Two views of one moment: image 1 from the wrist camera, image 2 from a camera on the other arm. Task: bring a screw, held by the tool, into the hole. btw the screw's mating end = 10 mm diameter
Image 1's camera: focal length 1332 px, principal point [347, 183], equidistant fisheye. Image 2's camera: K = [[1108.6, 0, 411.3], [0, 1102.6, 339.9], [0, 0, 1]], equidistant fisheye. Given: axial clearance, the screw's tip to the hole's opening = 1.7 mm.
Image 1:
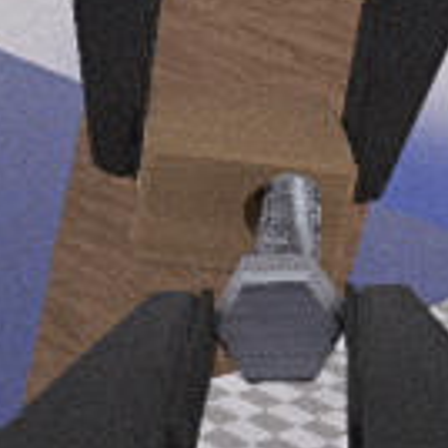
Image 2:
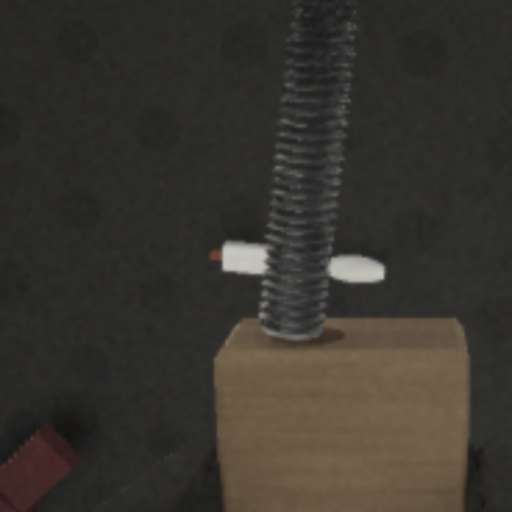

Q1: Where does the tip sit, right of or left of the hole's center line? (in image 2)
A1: Left
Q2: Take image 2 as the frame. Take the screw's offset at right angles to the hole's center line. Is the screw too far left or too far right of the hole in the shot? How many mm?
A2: Left, 2.6 mm
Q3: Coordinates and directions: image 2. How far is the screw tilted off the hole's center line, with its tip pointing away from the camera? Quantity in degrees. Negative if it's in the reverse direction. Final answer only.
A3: 5
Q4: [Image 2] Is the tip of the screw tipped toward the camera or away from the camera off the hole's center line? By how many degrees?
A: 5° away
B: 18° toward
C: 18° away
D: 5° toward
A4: A
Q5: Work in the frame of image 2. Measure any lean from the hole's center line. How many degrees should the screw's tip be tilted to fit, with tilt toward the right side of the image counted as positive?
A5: 7°
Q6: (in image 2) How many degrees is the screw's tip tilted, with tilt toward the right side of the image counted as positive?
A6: -7°
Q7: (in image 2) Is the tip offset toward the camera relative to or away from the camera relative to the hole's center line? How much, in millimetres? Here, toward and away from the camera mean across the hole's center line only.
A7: 3.1 mm toward
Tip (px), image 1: [292, 200]
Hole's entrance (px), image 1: [275, 213]
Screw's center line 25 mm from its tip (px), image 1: [287, 247]
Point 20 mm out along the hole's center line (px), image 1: [284, 261]
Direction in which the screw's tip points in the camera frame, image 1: [-0.01, -0.27, 0.96]
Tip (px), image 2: [291, 329]
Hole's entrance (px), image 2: [308, 335]
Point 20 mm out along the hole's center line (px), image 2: [305, 204]
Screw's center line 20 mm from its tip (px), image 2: [304, 198]
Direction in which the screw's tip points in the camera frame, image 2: [-0.13, 0.94, 0.33]
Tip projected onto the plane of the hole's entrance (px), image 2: [291, 341]
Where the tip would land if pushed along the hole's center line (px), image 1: [291, 196]
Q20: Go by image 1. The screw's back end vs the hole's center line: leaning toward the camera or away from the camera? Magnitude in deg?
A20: 7° toward
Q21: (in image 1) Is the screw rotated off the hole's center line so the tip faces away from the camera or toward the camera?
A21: Away
